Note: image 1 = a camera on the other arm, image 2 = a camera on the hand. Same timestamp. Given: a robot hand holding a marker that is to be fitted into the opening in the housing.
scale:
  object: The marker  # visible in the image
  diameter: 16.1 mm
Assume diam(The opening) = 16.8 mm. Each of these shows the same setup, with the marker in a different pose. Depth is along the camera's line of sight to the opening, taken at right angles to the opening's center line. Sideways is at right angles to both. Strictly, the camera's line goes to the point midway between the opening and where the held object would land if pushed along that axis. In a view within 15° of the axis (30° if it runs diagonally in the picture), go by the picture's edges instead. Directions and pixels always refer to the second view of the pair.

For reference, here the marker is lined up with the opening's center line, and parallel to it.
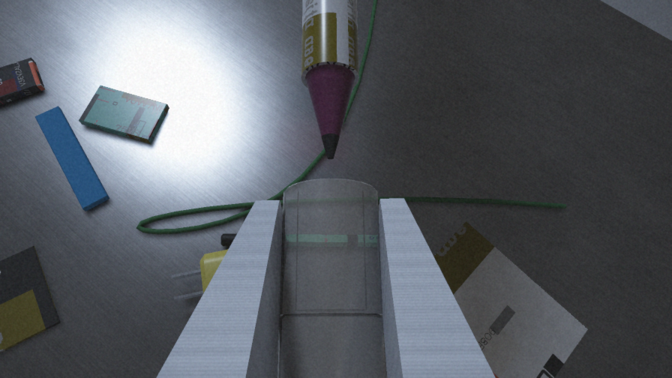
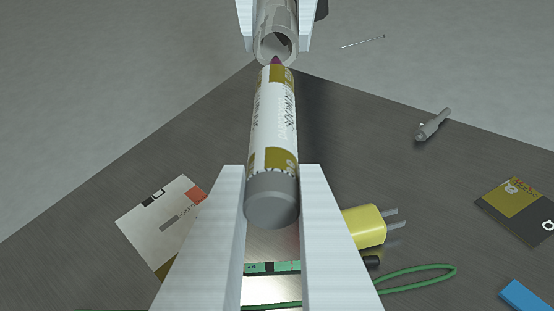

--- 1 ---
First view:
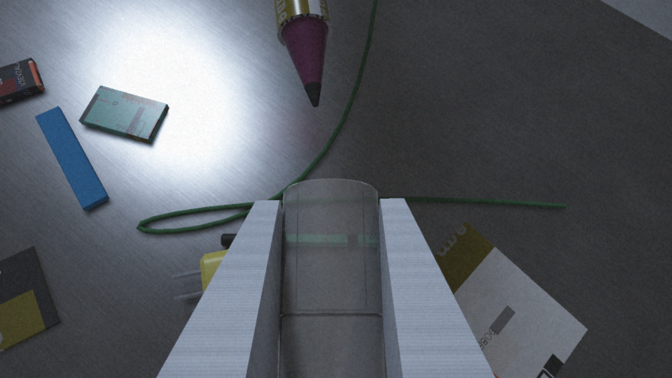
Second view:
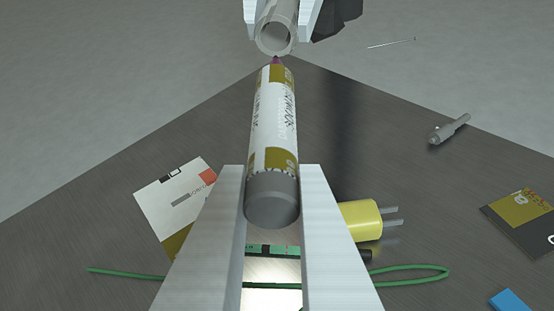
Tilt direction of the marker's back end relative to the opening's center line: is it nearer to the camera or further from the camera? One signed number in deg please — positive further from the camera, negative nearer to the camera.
-3

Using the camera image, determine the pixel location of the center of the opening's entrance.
[275, 36]

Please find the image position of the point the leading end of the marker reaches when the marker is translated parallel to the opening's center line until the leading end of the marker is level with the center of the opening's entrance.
[282, 36]

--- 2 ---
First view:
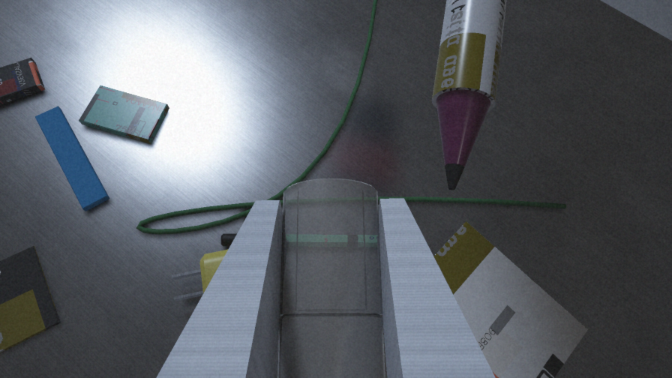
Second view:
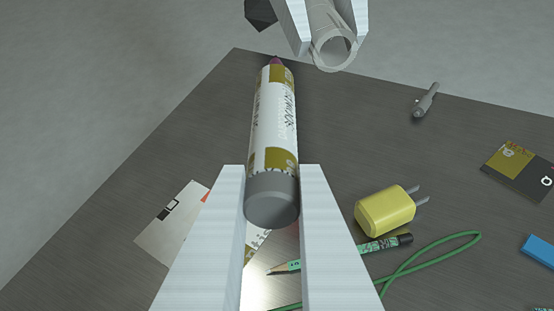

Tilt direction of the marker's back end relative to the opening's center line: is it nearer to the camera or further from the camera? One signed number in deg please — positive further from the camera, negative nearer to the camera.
-9

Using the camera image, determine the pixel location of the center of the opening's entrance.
[335, 51]

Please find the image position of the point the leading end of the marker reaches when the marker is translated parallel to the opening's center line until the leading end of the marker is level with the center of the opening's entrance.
[275, 56]

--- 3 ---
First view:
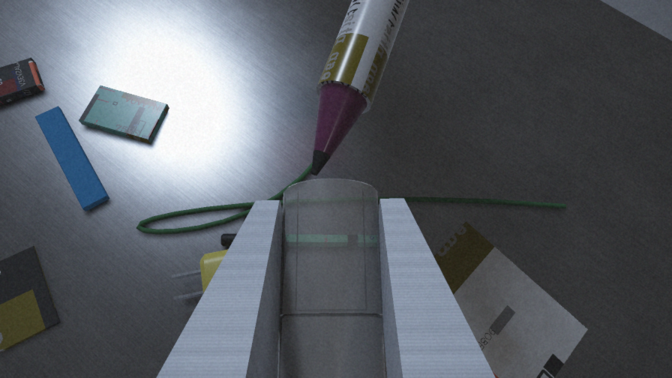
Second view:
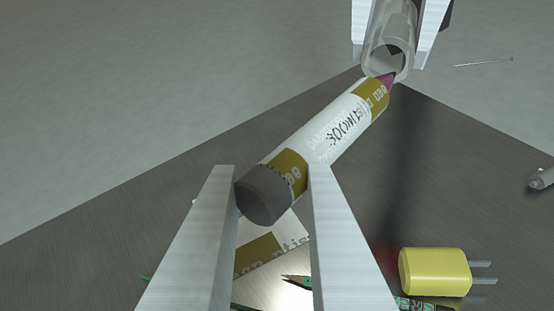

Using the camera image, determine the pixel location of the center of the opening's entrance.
[386, 61]

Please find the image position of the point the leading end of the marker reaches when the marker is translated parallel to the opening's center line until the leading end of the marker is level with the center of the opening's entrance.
[395, 67]

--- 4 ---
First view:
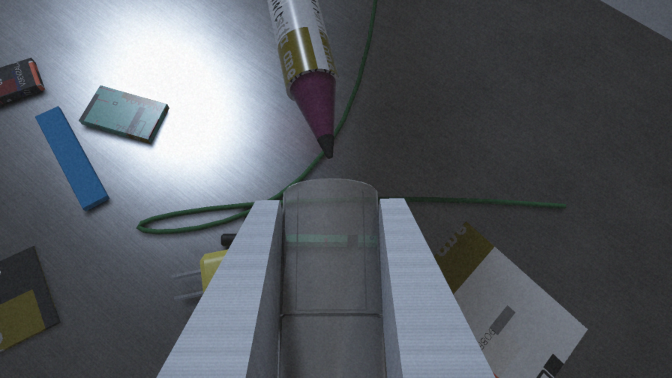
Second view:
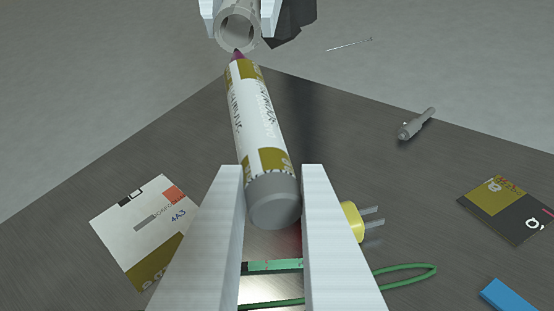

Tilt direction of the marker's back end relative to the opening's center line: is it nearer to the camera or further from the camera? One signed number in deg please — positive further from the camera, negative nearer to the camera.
1

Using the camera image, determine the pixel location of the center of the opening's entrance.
[237, 31]

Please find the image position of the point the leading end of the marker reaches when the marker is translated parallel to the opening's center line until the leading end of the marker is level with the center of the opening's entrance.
[238, 40]

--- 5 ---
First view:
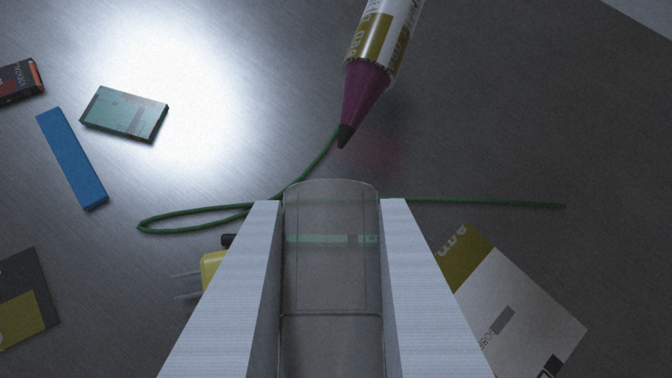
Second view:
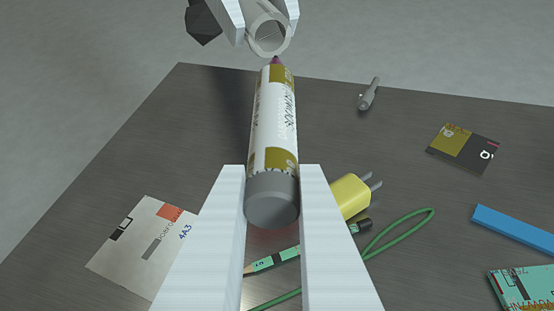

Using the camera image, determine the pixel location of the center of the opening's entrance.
[270, 36]

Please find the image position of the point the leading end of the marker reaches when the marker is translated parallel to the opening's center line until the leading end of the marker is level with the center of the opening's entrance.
[266, 44]
